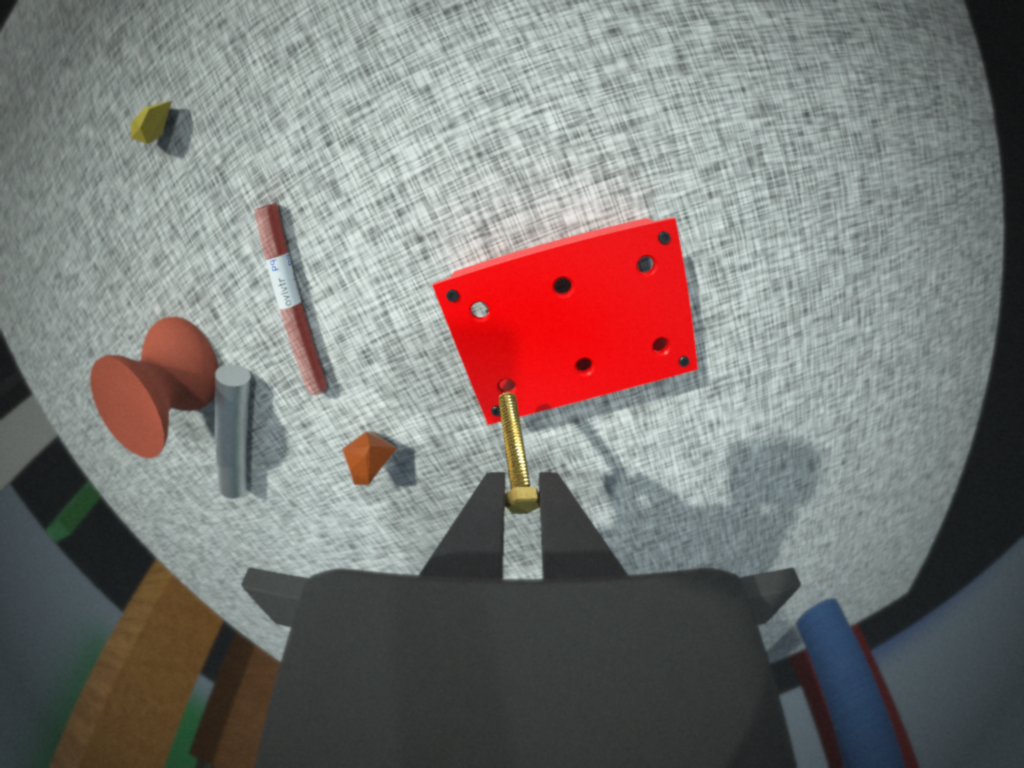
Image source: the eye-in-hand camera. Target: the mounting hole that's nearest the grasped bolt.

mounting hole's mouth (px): (507, 387)
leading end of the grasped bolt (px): (507, 397)
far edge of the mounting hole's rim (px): (506, 394)
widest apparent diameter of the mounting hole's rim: 17 px
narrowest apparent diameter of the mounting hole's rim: 15 px
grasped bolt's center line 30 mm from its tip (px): (519, 477)
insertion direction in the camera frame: [0.00, -0.49, 0.87]
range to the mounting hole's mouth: 15.6 cm
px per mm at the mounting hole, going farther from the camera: 2.4
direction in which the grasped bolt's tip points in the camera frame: [-0.13, -0.76, 0.64]
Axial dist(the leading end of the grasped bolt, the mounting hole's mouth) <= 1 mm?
no
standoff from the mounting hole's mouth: 17.1 mm
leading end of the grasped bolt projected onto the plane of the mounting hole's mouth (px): (508, 374)
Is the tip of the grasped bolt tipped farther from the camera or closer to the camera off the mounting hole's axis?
closer
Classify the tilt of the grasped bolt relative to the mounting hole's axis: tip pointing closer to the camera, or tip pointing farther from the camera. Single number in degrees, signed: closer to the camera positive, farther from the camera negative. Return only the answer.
+20
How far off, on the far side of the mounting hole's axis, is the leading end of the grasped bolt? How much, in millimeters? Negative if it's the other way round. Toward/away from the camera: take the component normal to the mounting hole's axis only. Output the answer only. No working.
-5.6
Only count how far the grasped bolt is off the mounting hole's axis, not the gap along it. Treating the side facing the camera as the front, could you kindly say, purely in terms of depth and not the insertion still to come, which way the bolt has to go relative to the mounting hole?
Toward the back
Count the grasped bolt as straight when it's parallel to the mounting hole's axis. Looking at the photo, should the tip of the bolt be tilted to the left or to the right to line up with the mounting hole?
To the right.
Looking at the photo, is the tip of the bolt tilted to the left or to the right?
To the left.
